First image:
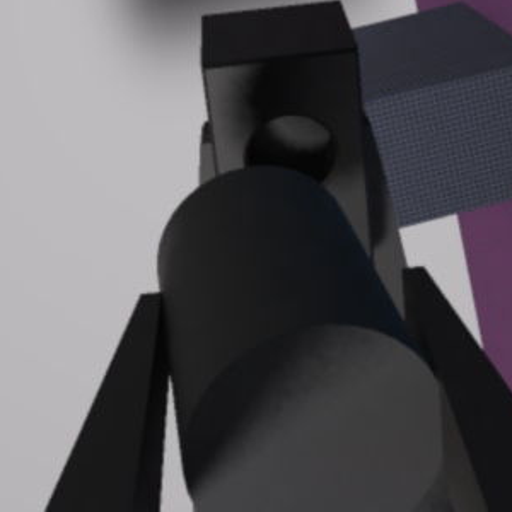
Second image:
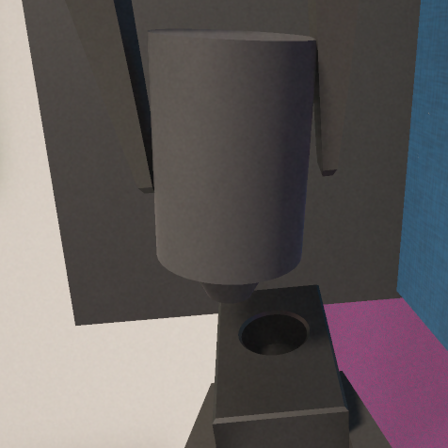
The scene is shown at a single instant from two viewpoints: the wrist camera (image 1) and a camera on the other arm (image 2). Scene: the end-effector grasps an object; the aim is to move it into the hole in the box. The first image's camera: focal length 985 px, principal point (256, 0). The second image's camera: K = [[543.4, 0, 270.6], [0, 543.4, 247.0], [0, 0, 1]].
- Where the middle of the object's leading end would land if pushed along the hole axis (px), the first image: (243, 182)
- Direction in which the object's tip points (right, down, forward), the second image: [-0.05, 0.91, 0.41]
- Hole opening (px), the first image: (291, 157)
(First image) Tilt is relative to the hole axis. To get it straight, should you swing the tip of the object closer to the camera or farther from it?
closer
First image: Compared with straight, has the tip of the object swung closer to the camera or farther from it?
farther
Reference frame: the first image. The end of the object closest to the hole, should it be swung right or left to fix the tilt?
It should be swung right.
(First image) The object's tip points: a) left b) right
a
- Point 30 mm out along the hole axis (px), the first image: (309, 263)
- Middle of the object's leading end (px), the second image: (229, 292)
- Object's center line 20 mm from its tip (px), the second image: (230, 201)
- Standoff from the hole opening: 14 mm
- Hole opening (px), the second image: (273, 331)
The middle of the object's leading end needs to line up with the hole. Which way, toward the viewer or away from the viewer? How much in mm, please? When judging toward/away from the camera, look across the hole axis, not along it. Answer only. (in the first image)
3 mm toward
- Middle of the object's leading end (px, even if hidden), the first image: (246, 227)
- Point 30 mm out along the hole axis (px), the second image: (263, 210)
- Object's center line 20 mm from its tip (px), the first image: (268, 296)
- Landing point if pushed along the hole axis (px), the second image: (236, 345)
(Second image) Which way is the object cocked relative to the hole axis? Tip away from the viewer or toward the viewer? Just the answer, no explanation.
Toward
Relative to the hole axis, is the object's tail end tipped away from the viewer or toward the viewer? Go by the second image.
Away
